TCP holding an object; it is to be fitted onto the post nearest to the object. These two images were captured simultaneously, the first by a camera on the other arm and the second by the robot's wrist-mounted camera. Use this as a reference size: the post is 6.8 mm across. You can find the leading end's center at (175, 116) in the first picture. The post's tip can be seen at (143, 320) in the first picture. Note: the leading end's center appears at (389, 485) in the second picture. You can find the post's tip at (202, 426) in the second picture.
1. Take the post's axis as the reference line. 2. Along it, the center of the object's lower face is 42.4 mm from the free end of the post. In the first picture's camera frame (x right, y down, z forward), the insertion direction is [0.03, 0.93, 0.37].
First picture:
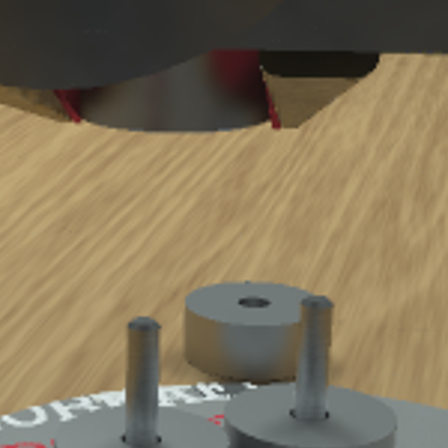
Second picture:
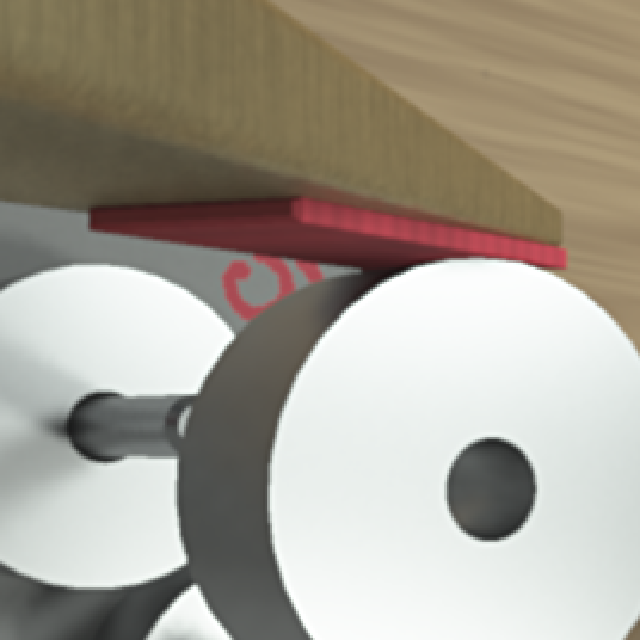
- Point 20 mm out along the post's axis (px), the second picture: (290, 425)
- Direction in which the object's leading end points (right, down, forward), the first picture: [0.02, 0.94, 0.34]
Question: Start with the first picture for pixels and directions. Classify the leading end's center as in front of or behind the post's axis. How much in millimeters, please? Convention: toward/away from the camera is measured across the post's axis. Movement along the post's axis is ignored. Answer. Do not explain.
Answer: In front, 2.3 mm
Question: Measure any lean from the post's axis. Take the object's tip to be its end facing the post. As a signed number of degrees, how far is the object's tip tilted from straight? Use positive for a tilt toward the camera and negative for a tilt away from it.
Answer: +2°
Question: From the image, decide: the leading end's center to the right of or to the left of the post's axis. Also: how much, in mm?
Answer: Right, 5.0 mm
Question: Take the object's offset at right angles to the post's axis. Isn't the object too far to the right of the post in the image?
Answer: Yes
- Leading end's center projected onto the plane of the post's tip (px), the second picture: (185, 477)
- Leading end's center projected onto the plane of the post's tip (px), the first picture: (168, 324)
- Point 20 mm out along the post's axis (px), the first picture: (146, 225)
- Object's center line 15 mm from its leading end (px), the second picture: (489, 489)
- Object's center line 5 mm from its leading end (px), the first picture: (175, 89)
